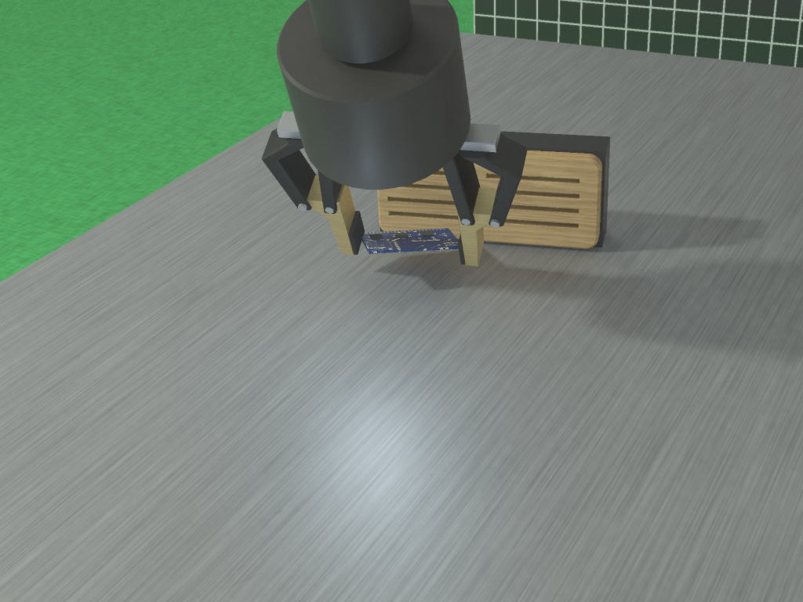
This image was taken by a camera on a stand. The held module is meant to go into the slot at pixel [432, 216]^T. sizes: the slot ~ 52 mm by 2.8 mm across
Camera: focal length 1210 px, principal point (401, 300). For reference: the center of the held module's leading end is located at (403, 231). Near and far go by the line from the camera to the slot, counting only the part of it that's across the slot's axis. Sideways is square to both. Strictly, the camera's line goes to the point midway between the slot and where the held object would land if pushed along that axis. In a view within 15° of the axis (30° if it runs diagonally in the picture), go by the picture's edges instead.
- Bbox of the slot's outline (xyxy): [388, 211, 476, 221]
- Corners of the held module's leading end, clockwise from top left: (360, 232), (447, 228), (447, 230), (360, 235)
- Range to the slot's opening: 69.8 cm
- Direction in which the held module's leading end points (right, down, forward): [-0.15, -0.28, 0.95]
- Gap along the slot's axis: 20 mm
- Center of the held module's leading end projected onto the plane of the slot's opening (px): (412, 217)
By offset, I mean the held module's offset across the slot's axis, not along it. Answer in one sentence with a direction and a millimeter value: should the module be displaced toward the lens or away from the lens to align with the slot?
It should be displaced 7 mm toward the lens.
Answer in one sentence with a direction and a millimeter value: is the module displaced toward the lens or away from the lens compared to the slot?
It is displaced 7 mm away from the lens.
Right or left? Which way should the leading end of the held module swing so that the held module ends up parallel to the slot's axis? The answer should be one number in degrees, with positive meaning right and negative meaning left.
14.6
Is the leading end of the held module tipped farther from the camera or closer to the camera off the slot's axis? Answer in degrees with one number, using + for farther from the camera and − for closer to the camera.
22.6
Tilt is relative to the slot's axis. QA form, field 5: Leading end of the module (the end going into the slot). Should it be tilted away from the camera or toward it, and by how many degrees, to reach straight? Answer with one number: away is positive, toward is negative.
-22.6°
